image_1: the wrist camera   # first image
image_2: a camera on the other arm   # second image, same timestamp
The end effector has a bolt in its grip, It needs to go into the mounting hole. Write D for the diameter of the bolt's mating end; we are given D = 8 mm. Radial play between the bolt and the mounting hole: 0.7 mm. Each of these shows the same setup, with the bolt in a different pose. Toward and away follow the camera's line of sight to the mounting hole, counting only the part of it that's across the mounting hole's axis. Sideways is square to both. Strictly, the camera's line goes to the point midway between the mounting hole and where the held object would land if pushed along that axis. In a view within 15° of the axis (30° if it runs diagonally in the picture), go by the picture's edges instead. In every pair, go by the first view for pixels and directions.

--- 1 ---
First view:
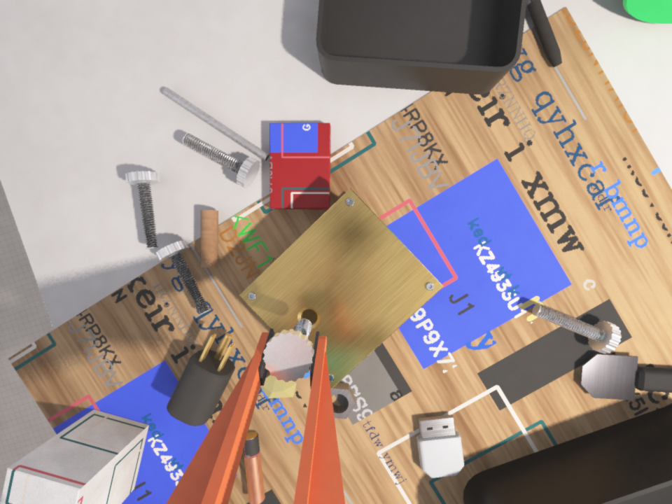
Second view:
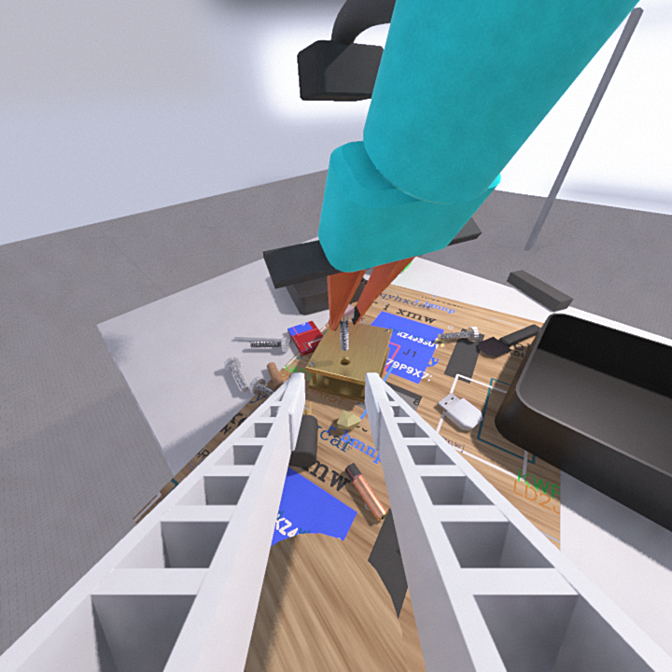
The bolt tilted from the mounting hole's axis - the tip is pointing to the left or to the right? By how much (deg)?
0°
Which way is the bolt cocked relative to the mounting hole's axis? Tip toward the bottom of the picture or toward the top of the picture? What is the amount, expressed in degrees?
0°
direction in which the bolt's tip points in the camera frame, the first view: [0.04, -0.06, 1.00]

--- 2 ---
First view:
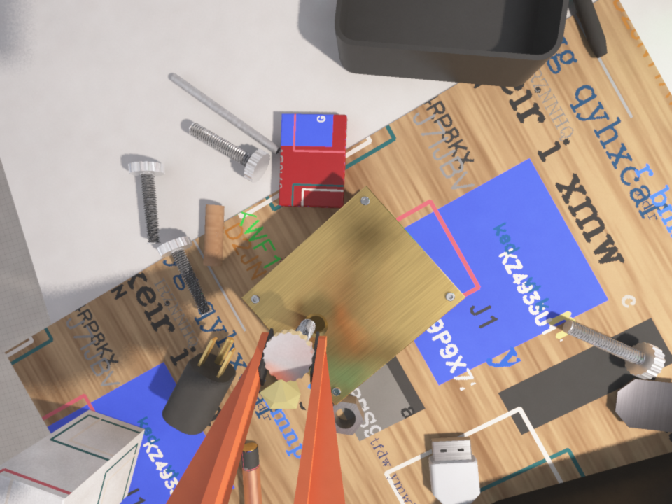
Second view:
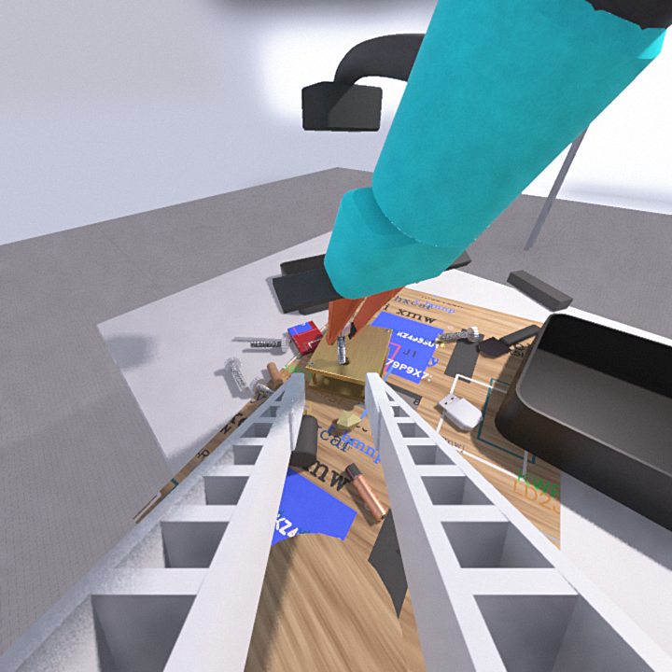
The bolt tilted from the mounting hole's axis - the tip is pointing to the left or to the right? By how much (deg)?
0°
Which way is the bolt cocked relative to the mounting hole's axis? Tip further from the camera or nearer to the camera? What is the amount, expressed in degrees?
0°
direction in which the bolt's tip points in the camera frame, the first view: [0.08, -0.05, 0.99]
